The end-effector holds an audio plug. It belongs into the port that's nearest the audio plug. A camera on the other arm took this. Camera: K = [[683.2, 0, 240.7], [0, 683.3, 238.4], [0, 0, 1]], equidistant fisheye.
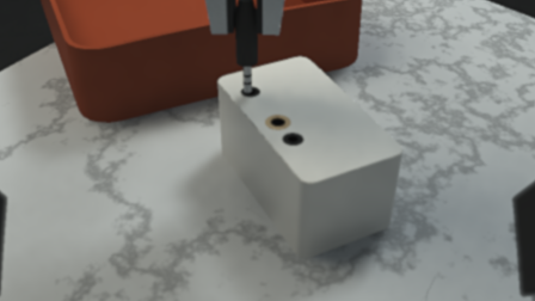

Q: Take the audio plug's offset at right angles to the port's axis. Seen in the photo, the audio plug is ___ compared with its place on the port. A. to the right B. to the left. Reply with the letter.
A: B

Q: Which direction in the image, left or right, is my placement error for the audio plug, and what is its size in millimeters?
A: Left, 1.2 mm

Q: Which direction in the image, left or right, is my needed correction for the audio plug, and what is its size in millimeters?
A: Right, 1.2 mm

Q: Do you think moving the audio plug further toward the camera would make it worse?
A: Yes

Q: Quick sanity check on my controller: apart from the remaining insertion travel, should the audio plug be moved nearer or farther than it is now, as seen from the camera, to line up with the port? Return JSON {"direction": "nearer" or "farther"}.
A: {"direction": "farther"}

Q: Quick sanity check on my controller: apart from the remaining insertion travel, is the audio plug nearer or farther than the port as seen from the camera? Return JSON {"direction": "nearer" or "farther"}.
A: {"direction": "nearer"}
